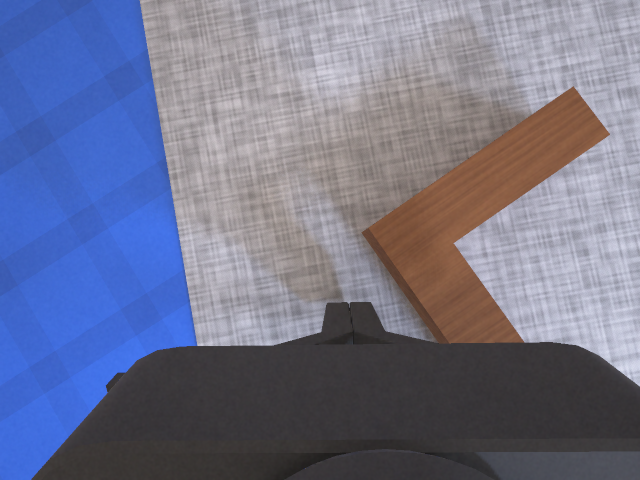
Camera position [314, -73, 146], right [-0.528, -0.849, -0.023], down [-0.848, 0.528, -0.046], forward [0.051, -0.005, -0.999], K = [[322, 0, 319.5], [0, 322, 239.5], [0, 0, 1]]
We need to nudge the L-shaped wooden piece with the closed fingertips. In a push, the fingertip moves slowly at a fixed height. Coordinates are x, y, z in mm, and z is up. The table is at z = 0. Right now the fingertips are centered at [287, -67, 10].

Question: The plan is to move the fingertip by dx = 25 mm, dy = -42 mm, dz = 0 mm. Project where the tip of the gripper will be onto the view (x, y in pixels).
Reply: [403, 214]

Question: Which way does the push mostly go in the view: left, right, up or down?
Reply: up

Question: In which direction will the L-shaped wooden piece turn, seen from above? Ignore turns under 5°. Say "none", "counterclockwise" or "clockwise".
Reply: clockwise
